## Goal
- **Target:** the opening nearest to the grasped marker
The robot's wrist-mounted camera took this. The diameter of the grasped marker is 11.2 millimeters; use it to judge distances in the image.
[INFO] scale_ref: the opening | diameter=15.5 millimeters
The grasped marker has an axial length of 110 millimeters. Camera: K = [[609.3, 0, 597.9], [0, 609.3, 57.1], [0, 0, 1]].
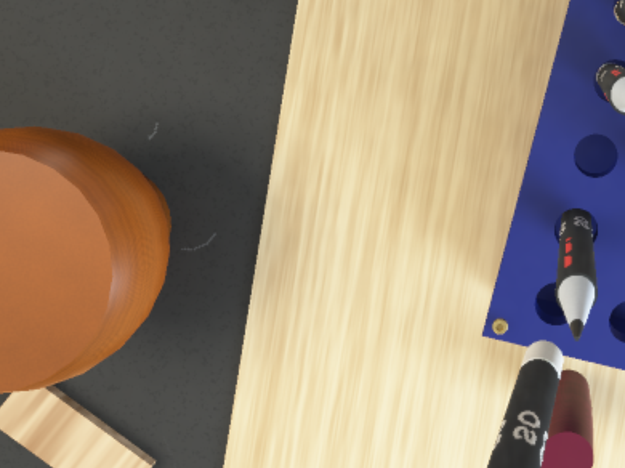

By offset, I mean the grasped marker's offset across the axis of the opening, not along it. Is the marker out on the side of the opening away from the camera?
No

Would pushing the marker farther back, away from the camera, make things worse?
No

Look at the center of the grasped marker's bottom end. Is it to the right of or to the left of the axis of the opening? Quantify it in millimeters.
2.5 mm left

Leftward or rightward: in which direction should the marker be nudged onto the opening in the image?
Rightward

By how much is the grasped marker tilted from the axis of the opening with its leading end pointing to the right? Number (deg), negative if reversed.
5
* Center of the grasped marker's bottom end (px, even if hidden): [544, 357]
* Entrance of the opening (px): [556, 303]
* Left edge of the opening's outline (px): [534, 302]
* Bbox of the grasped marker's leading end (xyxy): [528, 342, 559, 373]
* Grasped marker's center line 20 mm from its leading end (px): [532, 399]
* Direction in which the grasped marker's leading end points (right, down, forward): [0.06, -0.03, 1.00]
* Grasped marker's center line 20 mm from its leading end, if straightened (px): [540, 398]
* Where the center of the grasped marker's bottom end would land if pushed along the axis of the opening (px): [549, 299]
